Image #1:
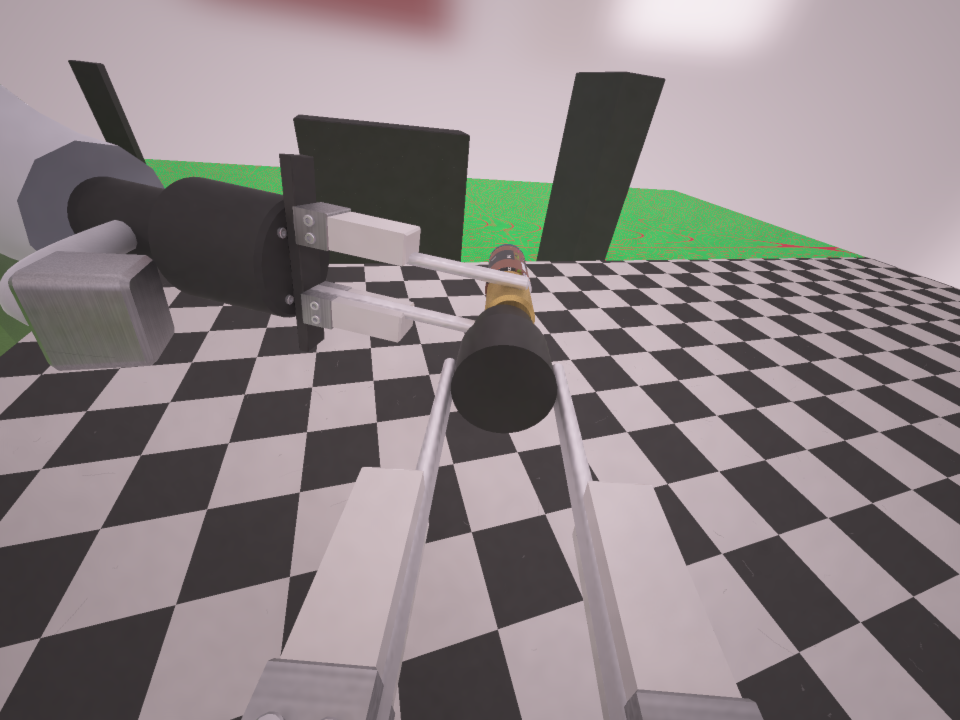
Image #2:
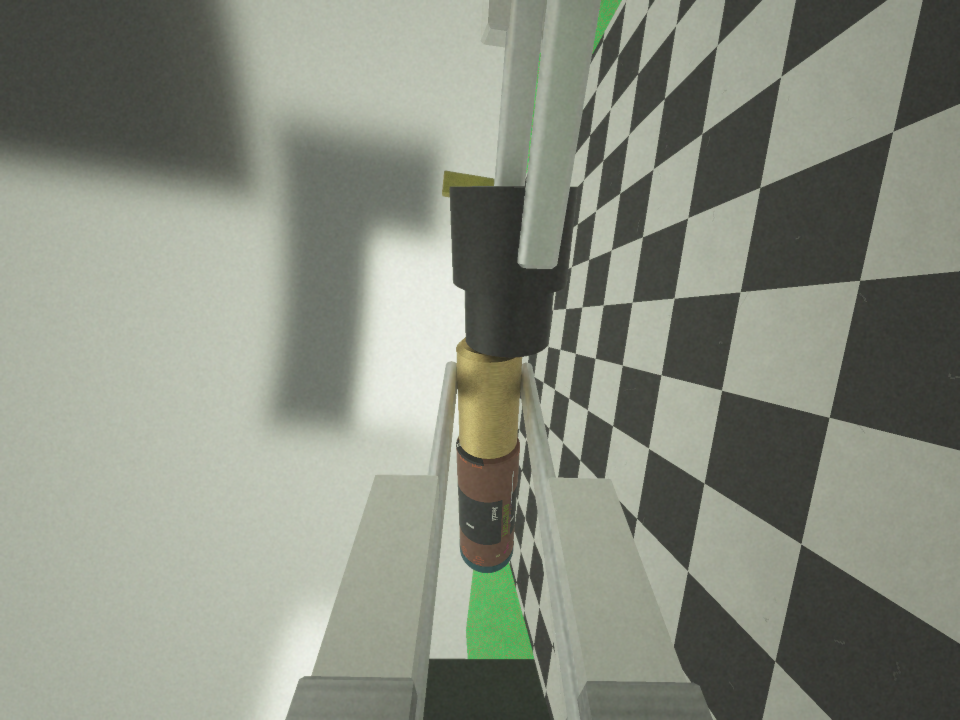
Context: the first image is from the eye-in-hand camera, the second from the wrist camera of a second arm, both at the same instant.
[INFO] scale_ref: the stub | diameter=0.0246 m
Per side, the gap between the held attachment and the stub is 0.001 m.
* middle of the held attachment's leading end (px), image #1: x=503, y=333
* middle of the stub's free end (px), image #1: x=509, y=321
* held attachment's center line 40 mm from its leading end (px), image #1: x=503, y=378
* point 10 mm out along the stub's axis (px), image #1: x=509, y=329
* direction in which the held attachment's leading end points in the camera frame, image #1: [0.06, -0.48, 0.87]
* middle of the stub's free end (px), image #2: x=489, y=342
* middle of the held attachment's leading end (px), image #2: x=506, y=339
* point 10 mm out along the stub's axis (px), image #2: x=489, y=316
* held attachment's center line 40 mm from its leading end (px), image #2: x=511, y=220
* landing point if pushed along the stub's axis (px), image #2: x=506, y=344
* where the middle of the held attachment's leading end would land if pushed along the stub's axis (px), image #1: x=503, y=332
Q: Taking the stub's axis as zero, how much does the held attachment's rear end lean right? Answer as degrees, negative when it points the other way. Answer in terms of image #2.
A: 0.0
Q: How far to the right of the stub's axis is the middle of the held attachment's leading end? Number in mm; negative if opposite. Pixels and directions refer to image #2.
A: 6.3
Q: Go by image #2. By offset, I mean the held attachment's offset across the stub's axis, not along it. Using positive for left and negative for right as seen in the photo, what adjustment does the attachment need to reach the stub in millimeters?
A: +6.3 mm
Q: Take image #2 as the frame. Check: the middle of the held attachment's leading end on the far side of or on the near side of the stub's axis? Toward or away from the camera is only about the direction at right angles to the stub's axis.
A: near side
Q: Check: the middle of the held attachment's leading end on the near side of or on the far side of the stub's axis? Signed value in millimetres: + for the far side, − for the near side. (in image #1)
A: 5.7
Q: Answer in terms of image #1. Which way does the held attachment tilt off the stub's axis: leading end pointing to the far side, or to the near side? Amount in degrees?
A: 0.0°
